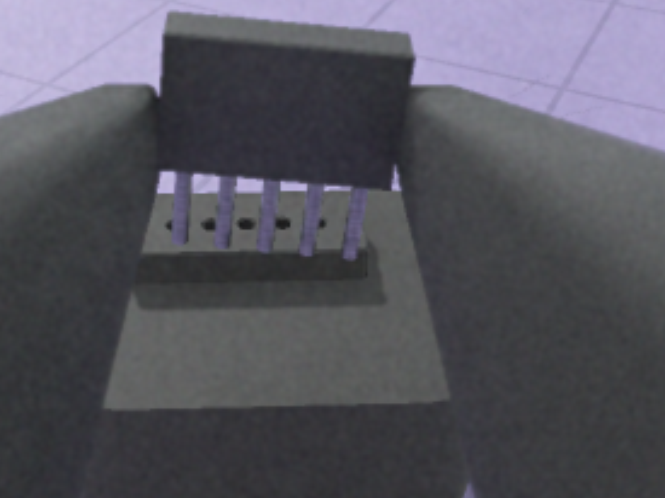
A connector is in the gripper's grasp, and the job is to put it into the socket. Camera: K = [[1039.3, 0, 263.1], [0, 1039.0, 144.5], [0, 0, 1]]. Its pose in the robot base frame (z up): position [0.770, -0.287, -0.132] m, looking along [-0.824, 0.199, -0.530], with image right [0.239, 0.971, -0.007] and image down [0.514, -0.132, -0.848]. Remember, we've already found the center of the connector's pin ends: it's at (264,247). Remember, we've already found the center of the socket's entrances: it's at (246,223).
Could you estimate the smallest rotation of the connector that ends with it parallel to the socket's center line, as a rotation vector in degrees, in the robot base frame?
[6, 0, 0]
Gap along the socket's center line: 12.1 mm
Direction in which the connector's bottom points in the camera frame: [-0.09, 0.86, 0.50]
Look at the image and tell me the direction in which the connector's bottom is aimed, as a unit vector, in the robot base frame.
[0.00, -0.10, -0.99]
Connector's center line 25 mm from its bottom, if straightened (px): (263,61)
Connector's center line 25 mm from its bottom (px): (286,59)
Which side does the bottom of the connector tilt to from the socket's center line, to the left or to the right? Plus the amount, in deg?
Left, 6°
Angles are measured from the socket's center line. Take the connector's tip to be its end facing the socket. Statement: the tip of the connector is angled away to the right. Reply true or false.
false
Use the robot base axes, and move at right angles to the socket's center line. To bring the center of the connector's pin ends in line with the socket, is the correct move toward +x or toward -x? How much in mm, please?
-x, 21.2 mm
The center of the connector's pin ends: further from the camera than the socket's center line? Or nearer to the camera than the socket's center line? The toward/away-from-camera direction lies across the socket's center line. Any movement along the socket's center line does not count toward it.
Nearer
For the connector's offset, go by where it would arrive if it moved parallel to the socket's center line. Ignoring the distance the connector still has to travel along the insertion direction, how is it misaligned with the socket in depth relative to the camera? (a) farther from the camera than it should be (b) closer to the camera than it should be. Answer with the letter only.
b
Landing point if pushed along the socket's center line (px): (265,323)
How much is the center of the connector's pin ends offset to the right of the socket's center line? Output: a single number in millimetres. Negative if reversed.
2.3
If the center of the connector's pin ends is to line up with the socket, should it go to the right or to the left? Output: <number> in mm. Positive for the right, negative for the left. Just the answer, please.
-2.3
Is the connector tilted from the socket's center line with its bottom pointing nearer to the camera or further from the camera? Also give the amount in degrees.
Nearer, 2°
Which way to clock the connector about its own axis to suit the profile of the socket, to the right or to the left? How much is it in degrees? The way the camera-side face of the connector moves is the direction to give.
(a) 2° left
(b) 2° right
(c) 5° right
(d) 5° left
b
